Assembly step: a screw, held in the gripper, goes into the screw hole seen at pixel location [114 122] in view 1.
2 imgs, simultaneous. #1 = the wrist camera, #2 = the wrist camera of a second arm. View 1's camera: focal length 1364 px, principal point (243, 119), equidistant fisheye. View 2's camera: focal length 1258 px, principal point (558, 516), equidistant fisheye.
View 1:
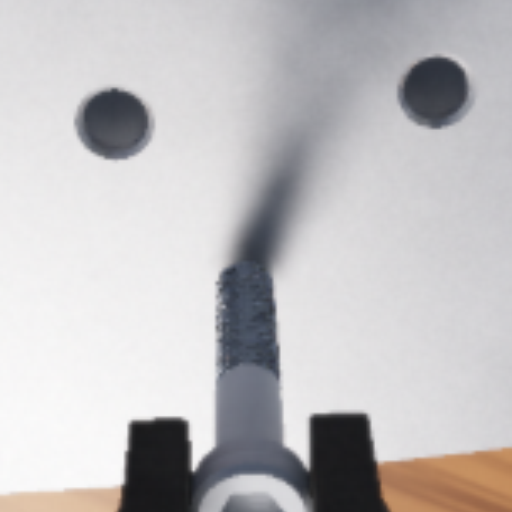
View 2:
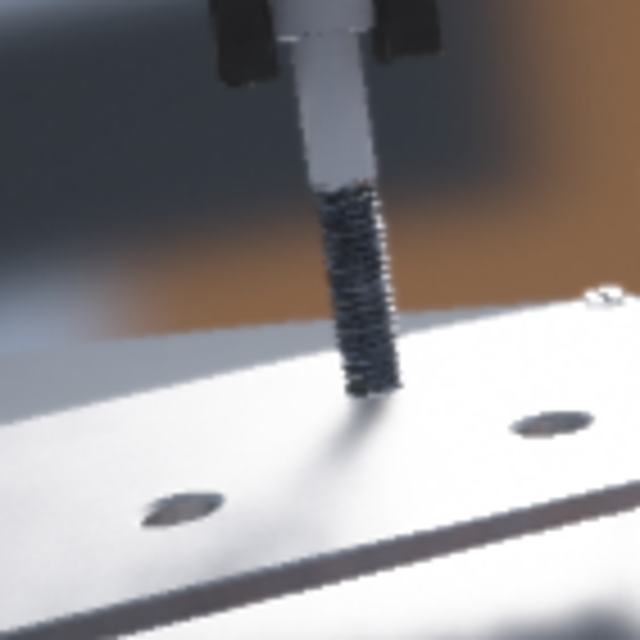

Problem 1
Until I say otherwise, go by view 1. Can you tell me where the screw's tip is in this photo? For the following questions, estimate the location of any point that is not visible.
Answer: (244, 286)
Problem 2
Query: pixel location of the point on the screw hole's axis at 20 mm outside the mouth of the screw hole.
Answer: (101, 188)
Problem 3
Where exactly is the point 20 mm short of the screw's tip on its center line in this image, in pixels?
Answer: (247, 367)
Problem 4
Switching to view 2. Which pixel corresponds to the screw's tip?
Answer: (375, 391)
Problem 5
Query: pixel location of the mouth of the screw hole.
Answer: (551, 423)
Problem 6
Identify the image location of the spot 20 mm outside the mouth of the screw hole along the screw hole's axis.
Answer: (530, 240)
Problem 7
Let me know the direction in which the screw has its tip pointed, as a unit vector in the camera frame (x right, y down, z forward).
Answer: [0.11, 0.93, 0.36]
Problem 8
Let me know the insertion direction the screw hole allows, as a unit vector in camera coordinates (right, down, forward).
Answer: [0.11, 0.93, 0.36]
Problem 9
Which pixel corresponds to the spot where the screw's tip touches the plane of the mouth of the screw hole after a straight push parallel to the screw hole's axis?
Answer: (376, 400)
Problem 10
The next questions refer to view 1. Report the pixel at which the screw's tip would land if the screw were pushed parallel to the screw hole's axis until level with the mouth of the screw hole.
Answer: (244, 282)
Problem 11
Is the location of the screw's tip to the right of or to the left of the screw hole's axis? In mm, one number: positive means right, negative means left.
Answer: 18.2
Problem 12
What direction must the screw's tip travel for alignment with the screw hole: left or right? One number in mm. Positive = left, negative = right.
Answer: 18.2
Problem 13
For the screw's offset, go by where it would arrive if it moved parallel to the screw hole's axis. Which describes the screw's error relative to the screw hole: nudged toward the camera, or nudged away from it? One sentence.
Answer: It's nudged away from the camera.
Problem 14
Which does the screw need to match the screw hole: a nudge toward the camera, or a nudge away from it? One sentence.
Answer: It needs a nudge toward the camera.
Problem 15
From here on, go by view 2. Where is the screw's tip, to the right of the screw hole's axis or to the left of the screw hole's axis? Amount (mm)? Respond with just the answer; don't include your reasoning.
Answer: 19.6 mm left
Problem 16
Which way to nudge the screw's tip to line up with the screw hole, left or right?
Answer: Right
